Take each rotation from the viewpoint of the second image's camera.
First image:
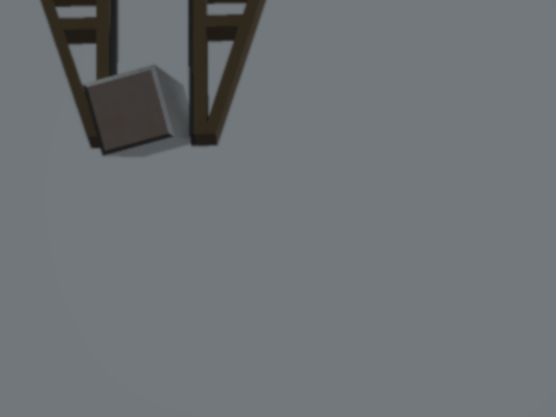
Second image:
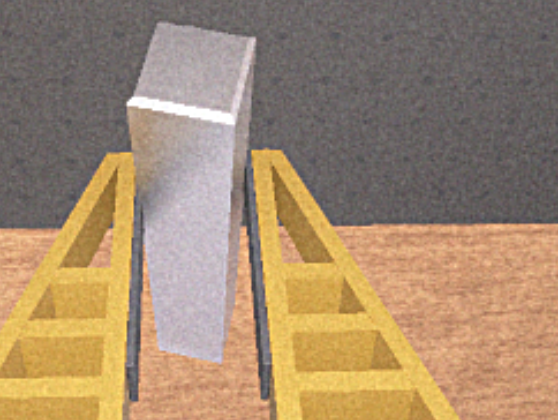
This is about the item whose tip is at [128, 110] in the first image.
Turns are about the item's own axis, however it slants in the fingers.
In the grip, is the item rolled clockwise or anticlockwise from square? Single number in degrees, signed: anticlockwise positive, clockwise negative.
-14
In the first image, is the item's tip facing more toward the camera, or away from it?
Toward
